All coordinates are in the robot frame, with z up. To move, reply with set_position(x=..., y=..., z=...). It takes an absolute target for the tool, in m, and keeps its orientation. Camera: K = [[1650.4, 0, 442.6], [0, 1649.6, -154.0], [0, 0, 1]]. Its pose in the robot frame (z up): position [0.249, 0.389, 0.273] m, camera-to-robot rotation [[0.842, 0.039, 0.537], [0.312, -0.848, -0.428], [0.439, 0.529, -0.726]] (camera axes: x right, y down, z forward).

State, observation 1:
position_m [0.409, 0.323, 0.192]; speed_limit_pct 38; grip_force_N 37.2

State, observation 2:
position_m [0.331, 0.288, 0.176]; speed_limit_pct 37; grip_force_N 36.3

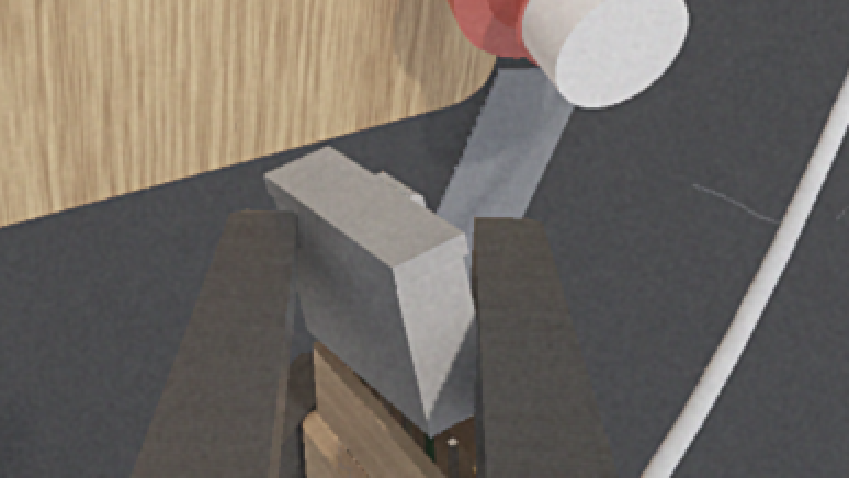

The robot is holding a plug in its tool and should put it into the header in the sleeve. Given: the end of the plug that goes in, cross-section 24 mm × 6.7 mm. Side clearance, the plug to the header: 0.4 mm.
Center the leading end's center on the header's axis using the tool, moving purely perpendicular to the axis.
set_position(x=0.333, y=0.289, z=0.179)

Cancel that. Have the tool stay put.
set_position(x=0.331, y=0.288, z=0.176)
